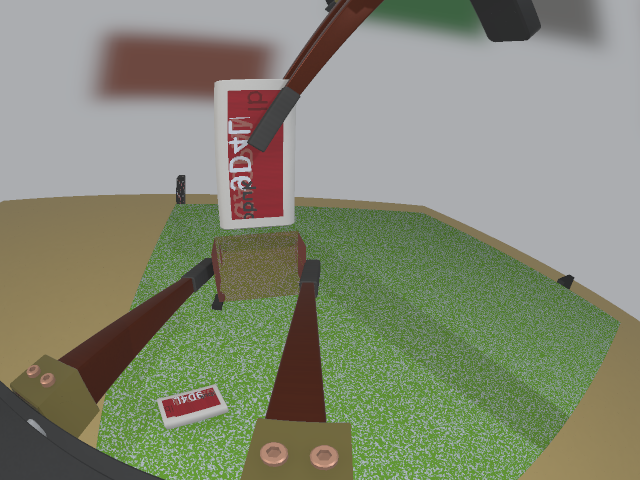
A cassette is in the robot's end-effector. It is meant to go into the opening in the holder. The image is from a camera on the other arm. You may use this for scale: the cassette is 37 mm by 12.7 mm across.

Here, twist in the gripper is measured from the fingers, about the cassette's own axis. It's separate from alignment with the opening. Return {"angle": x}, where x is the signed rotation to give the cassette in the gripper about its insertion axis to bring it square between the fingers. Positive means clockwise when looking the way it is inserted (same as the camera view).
{"angle": -6}
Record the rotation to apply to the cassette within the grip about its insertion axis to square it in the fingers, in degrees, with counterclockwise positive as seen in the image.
+6°
